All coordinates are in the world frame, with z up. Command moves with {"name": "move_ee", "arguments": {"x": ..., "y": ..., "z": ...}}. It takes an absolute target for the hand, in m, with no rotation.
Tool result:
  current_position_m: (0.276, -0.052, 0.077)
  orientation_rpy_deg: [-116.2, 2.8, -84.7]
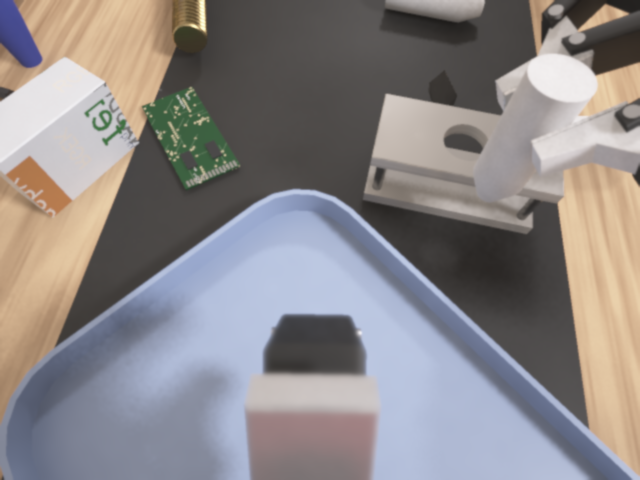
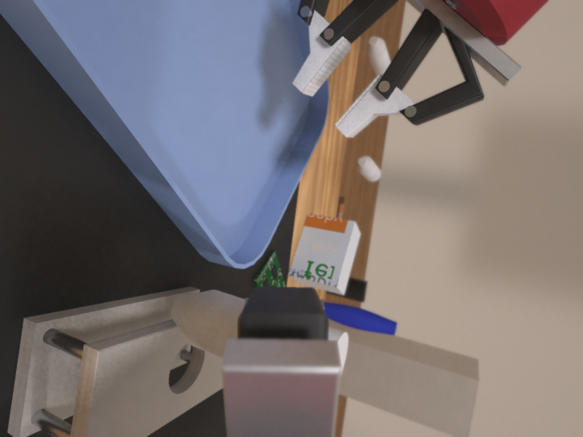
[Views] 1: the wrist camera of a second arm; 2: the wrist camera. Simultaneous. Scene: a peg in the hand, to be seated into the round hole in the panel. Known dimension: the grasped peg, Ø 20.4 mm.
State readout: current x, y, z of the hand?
(0.276, -0.052, 0.077)

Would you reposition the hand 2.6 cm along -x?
{"name": "move_ee", "arguments": {"x": 0.250, "y": -0.052, "z": 0.077}}

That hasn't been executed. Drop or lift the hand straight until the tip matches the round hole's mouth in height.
{"name": "move_ee", "arguments": {"x": 0.276, "y": -0.052, "z": 0.077}}
